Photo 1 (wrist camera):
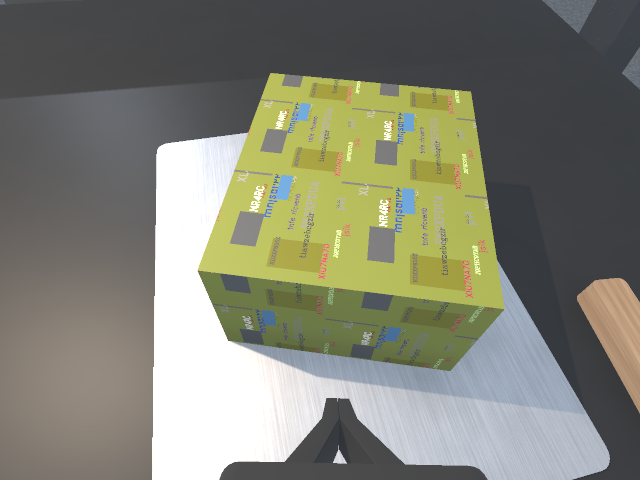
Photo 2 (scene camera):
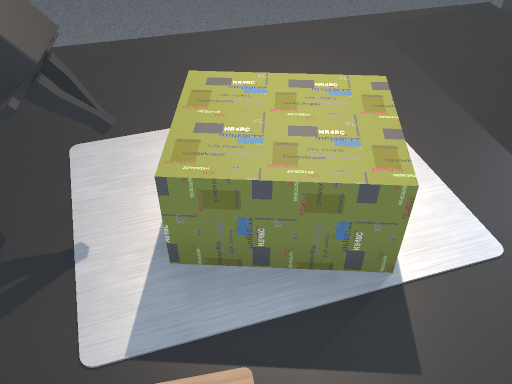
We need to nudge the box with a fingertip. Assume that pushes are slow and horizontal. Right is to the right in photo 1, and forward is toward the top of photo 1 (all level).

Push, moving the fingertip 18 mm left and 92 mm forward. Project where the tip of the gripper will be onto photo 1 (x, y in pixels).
(300, 237)

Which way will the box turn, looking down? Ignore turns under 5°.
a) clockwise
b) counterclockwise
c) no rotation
a
